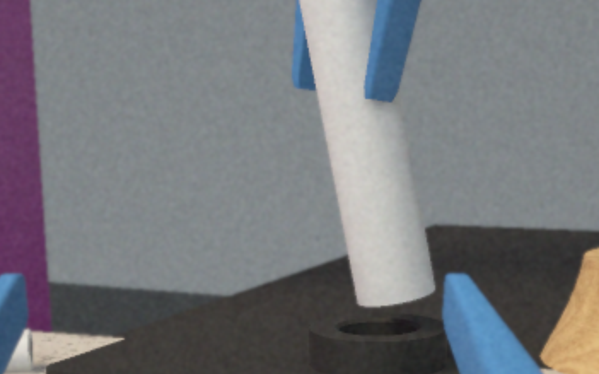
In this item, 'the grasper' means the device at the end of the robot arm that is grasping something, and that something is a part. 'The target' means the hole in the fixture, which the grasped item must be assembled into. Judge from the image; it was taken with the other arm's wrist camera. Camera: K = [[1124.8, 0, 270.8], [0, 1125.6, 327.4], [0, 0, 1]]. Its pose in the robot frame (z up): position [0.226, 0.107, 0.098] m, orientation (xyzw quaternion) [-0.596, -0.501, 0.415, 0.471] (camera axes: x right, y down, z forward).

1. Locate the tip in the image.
(396, 295)

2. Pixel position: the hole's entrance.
(377, 326)

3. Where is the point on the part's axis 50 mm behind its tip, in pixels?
(343, 11)

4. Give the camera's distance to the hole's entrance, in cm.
20.4 cm

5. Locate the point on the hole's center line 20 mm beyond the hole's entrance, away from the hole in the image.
(377, 215)

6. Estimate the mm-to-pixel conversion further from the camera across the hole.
1.2

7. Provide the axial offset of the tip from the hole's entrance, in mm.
5.7 mm

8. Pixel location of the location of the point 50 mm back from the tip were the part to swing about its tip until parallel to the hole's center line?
(396, 5)

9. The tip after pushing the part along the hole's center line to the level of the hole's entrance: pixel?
(396, 326)

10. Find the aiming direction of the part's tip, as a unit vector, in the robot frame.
[0.03, 0.18, -0.98]

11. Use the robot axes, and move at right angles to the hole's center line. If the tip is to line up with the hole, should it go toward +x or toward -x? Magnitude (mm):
-x, 1.0 mm

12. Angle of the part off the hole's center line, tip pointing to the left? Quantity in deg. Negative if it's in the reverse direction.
-10.3

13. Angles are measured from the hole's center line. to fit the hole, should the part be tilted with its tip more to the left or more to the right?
left

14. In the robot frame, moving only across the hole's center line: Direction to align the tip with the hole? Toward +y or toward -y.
-y

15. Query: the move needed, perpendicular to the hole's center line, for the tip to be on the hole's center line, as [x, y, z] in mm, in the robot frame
[-1.0, -3.2, 0.0]

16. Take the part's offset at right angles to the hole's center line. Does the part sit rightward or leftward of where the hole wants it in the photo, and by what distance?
Rightward, 3.4 mm

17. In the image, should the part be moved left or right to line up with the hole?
Left
